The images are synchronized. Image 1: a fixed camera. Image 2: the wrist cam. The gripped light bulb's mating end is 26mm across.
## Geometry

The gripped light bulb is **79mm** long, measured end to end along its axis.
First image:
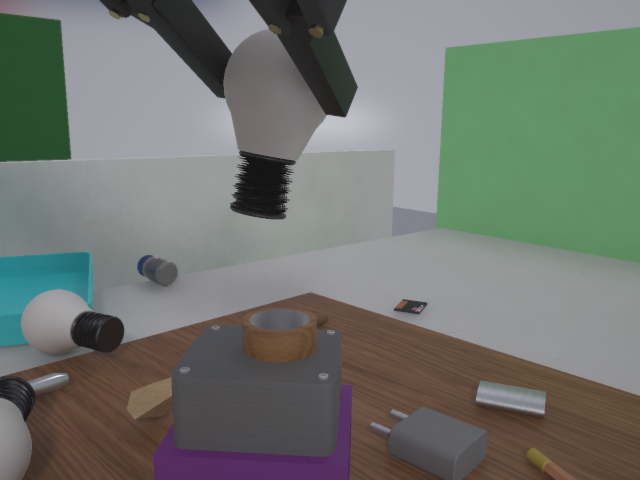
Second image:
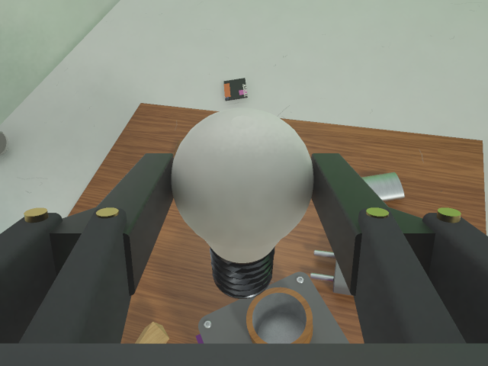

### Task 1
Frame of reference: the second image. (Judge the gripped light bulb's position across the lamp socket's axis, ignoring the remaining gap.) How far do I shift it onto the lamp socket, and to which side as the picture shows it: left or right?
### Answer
11.9 mm to the right

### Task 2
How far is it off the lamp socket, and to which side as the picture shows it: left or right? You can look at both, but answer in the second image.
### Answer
11.9 mm to the left

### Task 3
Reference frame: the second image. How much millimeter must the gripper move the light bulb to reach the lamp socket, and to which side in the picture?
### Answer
11.9 mm to the right

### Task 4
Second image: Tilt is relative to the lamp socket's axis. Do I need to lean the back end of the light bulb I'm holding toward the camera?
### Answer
Yes.

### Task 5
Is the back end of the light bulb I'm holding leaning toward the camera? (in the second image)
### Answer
No.

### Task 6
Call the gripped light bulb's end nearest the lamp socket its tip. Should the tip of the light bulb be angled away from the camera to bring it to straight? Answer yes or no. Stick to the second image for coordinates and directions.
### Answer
yes

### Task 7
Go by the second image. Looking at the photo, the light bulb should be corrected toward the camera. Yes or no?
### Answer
Yes

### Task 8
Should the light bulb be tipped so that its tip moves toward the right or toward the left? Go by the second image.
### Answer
Its tip should move toward the right.

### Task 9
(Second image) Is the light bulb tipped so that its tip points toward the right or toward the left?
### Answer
Its tip points toward the left.

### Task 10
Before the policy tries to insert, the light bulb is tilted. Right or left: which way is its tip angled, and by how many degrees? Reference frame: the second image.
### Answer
Left, 8.6 degrees
